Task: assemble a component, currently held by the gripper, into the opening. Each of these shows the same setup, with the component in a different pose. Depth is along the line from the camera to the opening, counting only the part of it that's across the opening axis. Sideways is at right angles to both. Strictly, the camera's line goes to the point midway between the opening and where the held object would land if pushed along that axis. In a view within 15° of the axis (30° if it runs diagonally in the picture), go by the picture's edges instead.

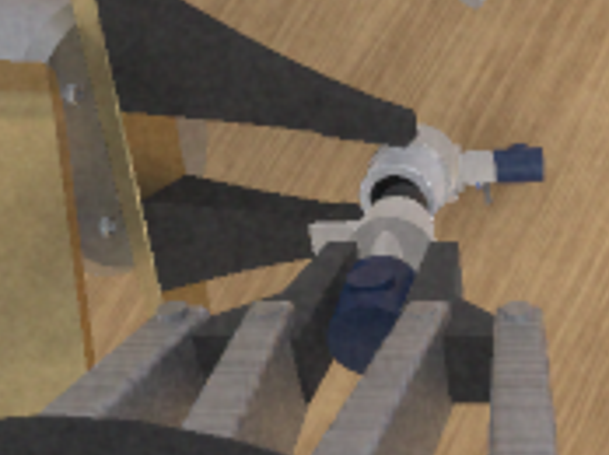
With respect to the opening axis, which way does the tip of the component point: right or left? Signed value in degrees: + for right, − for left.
-5

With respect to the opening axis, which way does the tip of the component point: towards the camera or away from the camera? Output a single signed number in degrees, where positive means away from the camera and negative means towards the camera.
+4

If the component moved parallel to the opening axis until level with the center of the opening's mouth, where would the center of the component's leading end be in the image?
(407, 201)

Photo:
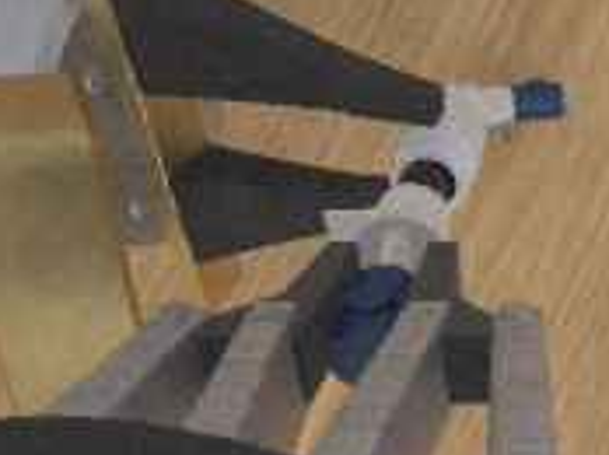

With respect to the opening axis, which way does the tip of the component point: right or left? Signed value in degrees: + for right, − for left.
0

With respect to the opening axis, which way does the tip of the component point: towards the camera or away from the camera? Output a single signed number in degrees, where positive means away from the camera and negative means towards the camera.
+1

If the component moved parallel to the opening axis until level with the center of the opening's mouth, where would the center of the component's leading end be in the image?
(426, 176)

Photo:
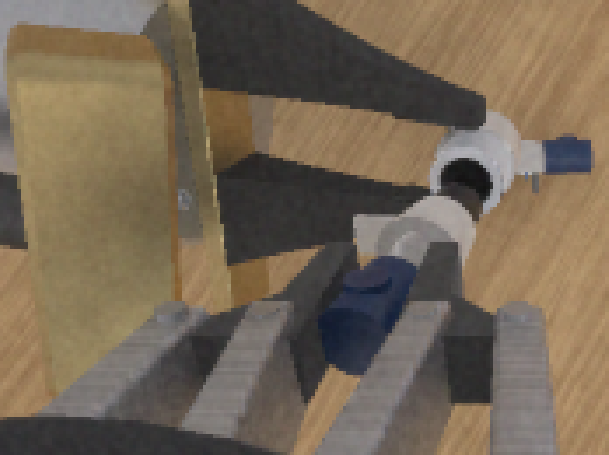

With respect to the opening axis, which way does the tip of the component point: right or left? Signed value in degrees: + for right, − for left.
+6

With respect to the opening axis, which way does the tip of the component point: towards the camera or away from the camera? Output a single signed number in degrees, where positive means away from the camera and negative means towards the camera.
-3

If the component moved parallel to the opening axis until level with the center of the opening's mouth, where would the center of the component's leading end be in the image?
(466, 190)
